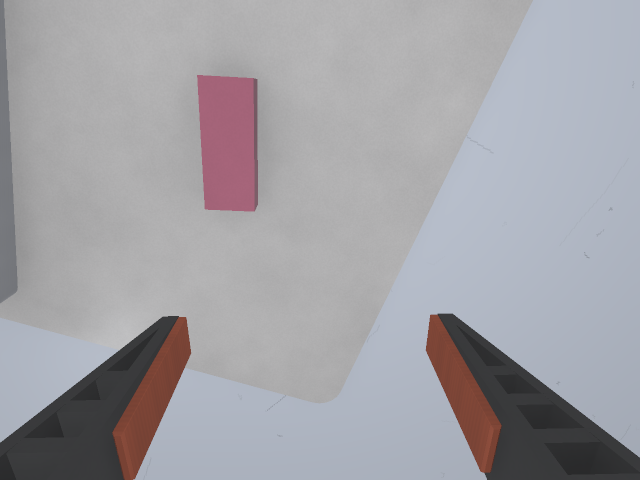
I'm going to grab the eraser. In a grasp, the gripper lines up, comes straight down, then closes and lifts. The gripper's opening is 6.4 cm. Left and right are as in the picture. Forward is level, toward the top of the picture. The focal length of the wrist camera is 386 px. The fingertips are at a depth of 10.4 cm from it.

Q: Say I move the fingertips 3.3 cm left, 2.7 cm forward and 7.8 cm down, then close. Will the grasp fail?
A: No

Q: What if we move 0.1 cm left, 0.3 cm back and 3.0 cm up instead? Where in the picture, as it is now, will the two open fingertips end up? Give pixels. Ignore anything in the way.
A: (140, 437) and (461, 431)

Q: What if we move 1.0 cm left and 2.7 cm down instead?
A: (182, 286) and (374, 285)

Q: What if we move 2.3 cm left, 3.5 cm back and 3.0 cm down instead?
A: (161, 368) and (334, 366)

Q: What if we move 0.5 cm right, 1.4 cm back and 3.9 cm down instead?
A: (237, 305) and (407, 304)

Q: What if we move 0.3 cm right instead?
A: (200, 334) and (438, 332)

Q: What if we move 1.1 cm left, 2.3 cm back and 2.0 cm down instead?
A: (183, 357) and (372, 355)
